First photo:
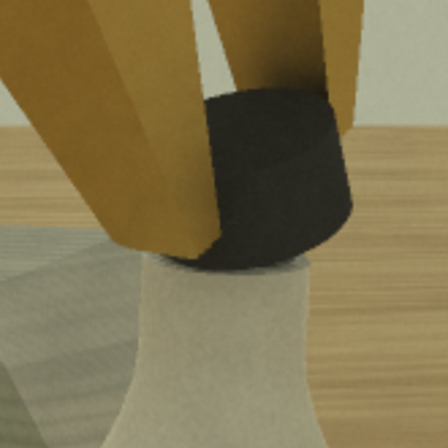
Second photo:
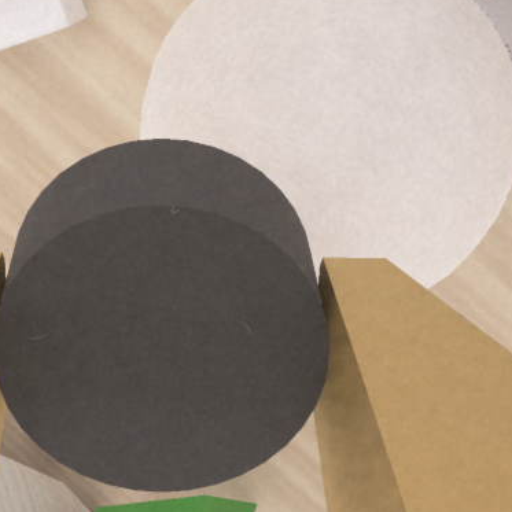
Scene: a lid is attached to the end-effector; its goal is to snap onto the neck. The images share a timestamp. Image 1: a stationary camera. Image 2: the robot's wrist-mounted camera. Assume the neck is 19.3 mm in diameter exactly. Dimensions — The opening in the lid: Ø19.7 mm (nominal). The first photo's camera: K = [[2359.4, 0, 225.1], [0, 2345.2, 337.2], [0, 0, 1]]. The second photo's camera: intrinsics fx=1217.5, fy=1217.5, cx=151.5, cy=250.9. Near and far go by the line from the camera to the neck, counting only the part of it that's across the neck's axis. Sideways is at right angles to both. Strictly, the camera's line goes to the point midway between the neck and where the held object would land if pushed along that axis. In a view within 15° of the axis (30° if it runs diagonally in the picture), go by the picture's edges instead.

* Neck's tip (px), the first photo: (226, 254)
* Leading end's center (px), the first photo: (255, 222)
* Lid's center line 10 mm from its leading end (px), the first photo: (237, 144)
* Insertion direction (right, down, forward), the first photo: [-0.05, 0.97, 0.22]
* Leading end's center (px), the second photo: (162, 276)
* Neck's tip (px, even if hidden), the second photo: (184, 295)
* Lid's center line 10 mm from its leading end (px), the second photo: (160, 346)
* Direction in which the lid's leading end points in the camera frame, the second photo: [0.02, -0.46, 0.89]
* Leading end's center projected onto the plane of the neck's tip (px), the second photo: (182, 254)
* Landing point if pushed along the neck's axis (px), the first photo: (253, 259)

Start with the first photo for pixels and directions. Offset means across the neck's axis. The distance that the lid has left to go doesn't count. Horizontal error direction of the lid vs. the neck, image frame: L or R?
R

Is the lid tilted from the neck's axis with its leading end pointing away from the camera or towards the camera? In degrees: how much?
17° away

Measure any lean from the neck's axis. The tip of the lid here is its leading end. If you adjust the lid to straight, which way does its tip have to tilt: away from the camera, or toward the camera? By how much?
Toward the camera, 17 degrees

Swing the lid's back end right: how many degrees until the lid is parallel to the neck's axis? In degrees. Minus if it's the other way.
14

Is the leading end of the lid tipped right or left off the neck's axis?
Right

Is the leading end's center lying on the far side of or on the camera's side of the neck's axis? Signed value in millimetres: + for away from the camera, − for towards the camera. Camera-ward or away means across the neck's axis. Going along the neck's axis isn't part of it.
-1.9

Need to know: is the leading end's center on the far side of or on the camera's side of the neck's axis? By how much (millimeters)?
1.9 mm to the camera's side
